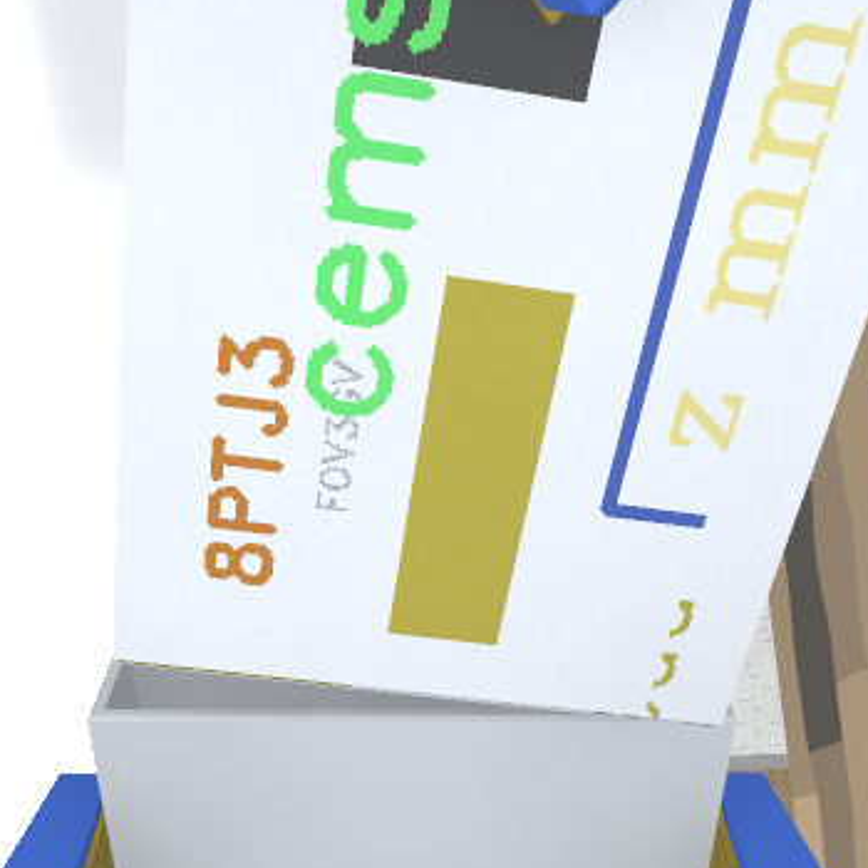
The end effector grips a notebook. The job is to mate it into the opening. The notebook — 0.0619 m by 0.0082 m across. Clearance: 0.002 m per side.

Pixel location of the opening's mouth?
(411, 676)
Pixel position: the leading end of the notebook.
(422, 678)
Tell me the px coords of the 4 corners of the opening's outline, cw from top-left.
(128, 646), (694, 646), (719, 709), (104, 709)
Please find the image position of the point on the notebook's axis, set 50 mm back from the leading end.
(516, 180)
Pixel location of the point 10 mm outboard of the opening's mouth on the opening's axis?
(411, 600)
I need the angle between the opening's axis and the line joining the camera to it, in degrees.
54°
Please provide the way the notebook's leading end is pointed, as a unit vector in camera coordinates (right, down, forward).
[-0.15, 0.86, 0.49]
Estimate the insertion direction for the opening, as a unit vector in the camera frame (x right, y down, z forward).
[0.00, 0.85, 0.52]
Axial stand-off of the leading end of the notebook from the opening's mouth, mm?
4.7 mm
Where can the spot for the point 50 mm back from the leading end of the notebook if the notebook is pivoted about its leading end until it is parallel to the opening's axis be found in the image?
(425, 175)
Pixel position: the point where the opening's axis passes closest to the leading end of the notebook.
(411, 640)
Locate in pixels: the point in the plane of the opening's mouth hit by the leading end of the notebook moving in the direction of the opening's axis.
(421, 715)
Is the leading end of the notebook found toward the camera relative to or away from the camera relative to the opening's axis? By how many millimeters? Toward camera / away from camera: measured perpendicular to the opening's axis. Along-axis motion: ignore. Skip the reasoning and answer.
toward, 7.1 mm
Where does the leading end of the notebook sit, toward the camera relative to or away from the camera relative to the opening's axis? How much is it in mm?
toward, 7.1 mm
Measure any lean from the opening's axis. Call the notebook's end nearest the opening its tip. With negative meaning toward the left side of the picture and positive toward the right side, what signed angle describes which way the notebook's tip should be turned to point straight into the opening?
+9°
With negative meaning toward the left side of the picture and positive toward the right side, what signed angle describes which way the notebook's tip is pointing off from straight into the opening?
-9°
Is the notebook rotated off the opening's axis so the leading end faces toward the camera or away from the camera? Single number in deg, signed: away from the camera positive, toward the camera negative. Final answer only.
-1
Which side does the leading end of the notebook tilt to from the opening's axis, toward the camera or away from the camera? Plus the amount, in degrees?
toward, 1°
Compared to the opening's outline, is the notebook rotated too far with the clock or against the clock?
against
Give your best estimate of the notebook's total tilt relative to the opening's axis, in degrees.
9°
